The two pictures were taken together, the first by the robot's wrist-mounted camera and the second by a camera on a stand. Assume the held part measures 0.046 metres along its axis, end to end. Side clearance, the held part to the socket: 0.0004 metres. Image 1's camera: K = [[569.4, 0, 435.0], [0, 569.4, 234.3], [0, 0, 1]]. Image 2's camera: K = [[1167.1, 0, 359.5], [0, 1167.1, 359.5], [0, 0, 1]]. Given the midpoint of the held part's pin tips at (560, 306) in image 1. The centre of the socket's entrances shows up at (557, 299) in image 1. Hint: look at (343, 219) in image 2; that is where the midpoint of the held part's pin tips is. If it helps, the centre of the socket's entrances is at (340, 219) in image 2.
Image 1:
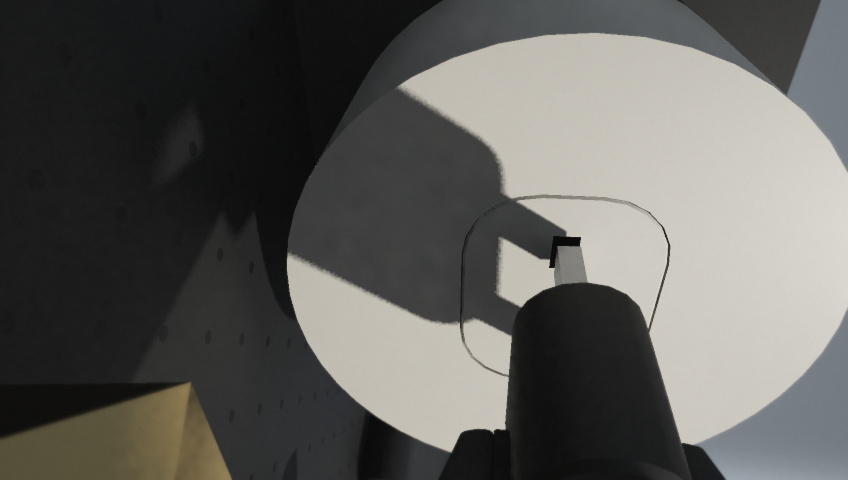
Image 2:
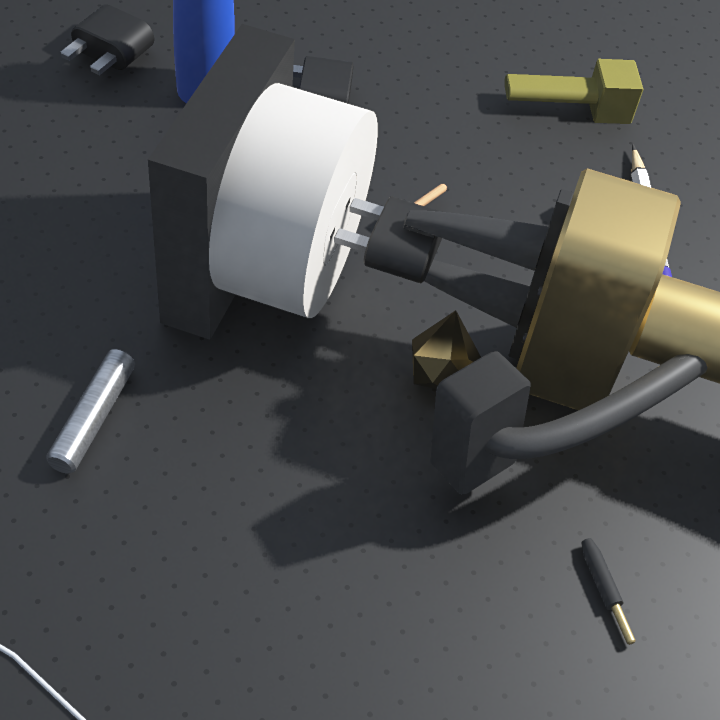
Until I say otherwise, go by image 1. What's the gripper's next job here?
It's lined up and straight, so guide it straight in.
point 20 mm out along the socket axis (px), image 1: (567, 382)
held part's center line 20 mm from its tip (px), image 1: (570, 391)
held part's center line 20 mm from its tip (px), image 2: (382, 231)
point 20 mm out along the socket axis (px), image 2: (379, 231)
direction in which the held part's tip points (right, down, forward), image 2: [-0.94, -0.31, 0.13]
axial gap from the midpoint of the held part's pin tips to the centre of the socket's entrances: 2 mm
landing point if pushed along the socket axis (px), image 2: (340, 218)
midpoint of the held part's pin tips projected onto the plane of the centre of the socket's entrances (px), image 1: (559, 299)
